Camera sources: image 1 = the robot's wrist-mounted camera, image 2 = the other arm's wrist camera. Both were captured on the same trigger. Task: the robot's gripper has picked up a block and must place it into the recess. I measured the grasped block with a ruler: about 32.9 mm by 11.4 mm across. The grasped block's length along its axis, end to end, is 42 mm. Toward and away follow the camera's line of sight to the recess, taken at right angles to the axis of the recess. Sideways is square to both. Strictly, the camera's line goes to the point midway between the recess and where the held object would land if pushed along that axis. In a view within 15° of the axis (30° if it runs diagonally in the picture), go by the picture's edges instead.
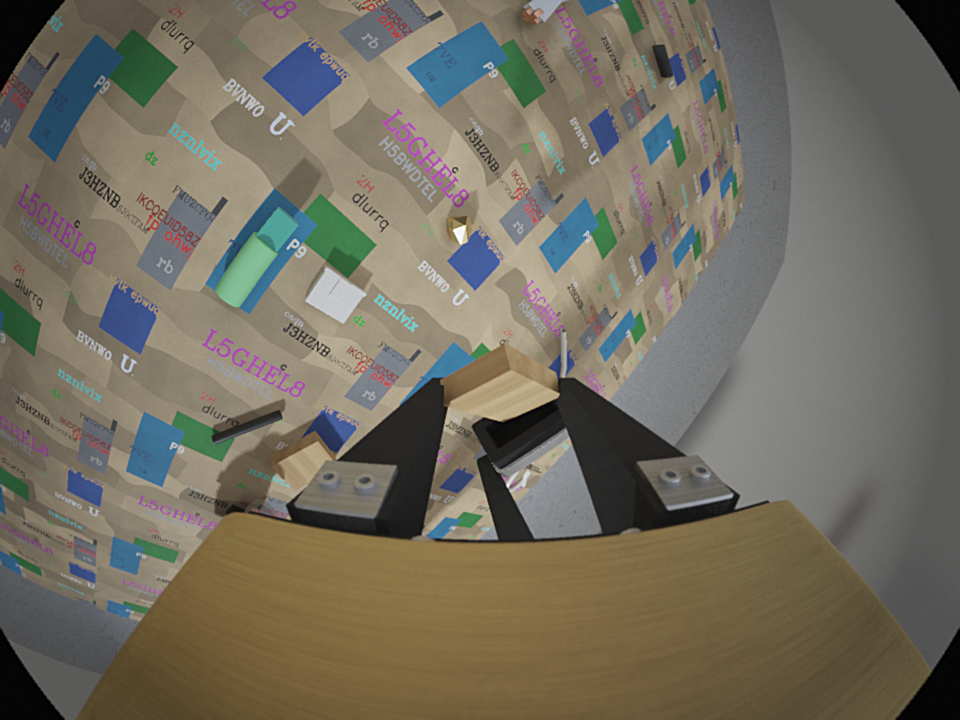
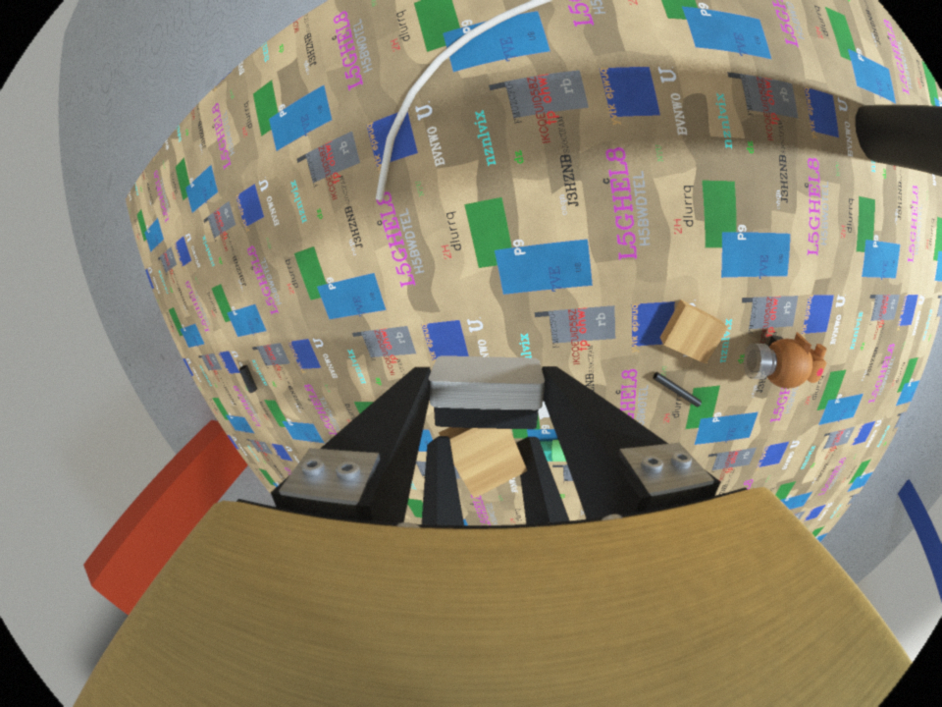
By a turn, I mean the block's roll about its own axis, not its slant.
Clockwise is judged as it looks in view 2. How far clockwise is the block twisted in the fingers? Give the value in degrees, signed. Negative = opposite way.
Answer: 13.8
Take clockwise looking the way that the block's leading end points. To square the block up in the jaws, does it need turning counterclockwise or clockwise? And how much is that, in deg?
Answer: 13.8 deg clockwise
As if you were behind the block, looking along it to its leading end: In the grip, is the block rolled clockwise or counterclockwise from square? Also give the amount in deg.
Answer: 13.8 deg counterclockwise
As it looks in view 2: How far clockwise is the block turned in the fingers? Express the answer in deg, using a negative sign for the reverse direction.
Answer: 13.8
